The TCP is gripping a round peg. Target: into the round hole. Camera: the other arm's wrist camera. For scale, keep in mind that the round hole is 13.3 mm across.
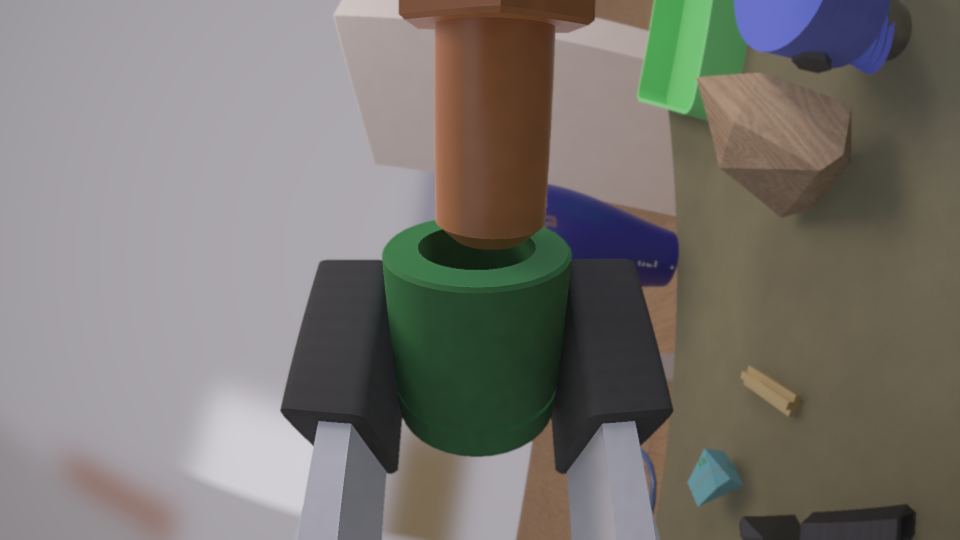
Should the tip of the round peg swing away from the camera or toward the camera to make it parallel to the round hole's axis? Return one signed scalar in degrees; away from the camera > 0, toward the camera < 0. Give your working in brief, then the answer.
If it were straight, the round peg would be seen about 69° from end-on
It's seen about 69° from end-on
Its tail end leans 69 - 69 = 0°
Answer: 0
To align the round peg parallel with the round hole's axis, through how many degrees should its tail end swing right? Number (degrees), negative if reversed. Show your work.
Tip at x=489, y=235
20 mm back along its center line: x=494, y=55
If it were straight, that would be at x=491, y=55
The difference has a component of 3.3 px right
At about 9.73 px/mm, that's 3.3 / 9.73 = 0.3 mm
Its tail end leans asin(0.3 / 20) = 1° that way, so its tip points left
Answer: -1
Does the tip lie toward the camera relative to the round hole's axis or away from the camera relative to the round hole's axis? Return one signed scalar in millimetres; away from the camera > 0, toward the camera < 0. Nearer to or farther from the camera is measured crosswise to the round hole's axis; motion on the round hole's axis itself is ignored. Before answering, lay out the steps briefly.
Tip at x=489, y=235, round hole at x=476, y=244
Gap along the axis ≈ 0.8 mm
Pushed straight in, it lands at x=489, y=241
Its miss has a component of 3.0 px away from the camera
Scale that way ≈ 3.3 px/mm
Offset = 3.0 / 3.3 = 0.9 mm
Answer: 0.9
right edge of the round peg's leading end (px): x=525, y=236
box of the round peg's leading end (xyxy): [453, 223, 526, 249]
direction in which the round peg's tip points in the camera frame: [-0.02, 0.91, 0.41]
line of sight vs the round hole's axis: 68°
